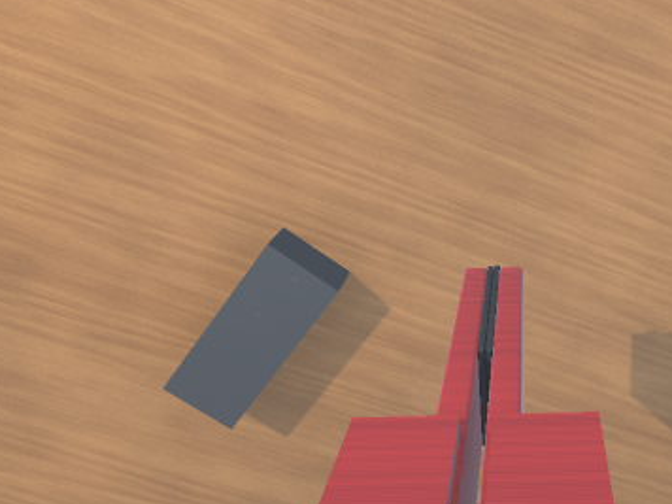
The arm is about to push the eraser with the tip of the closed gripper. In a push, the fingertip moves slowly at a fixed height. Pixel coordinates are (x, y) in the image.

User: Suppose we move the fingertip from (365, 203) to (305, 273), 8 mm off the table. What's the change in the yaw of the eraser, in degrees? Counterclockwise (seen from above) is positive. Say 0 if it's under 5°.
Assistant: 0
